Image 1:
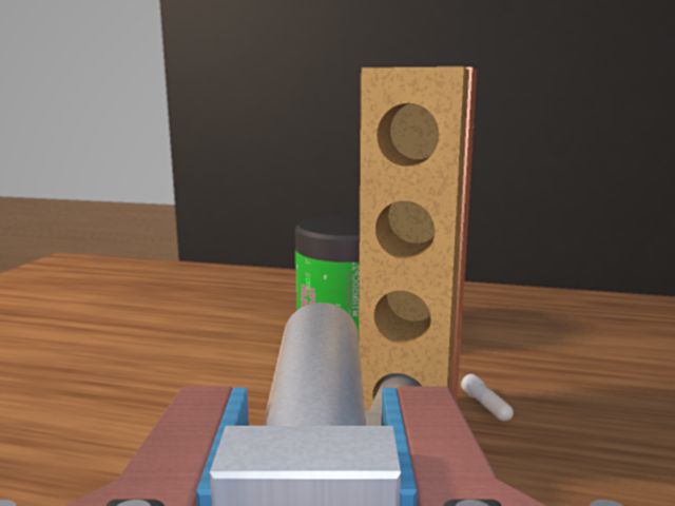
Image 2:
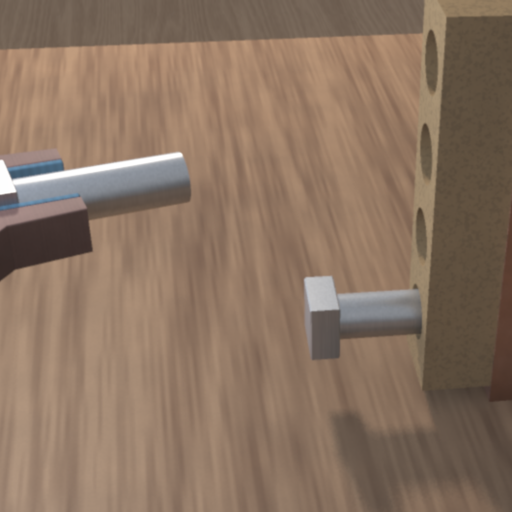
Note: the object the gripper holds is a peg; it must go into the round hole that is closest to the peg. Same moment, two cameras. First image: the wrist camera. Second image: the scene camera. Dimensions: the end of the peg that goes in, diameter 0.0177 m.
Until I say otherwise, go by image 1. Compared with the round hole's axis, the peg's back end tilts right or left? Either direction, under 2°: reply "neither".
right
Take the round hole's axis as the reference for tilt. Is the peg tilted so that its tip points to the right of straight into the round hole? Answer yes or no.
no
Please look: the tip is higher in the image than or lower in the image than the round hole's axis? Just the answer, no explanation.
lower
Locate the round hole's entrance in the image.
[404, 230]
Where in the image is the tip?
[321, 338]
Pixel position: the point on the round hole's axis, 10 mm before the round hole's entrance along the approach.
[399, 236]
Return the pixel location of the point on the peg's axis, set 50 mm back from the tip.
[312, 466]
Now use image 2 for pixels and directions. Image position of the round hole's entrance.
[426, 154]
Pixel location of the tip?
[183, 177]
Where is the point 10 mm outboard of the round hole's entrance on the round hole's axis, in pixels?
[398, 155]
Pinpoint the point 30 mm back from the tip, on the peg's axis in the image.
[97, 192]
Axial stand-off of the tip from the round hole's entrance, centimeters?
8.50 cm
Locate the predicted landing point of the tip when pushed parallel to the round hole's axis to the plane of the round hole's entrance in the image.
[422, 166]
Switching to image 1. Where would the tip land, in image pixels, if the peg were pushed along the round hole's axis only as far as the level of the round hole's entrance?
[391, 249]
